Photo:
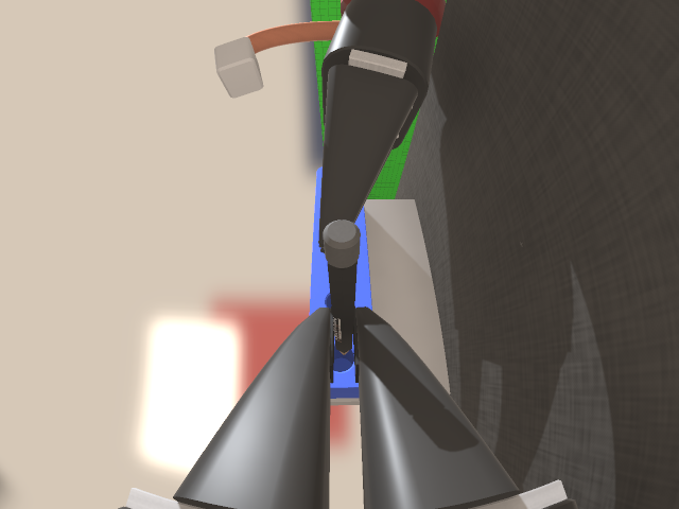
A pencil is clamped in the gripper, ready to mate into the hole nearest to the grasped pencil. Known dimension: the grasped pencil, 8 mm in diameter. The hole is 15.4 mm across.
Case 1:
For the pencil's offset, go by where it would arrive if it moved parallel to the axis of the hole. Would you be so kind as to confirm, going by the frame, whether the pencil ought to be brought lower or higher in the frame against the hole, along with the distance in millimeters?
Higher, 2.5 mm

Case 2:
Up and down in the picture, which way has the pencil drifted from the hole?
Down

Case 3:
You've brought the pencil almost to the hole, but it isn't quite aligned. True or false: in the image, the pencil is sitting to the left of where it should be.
False

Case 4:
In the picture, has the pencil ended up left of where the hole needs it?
No
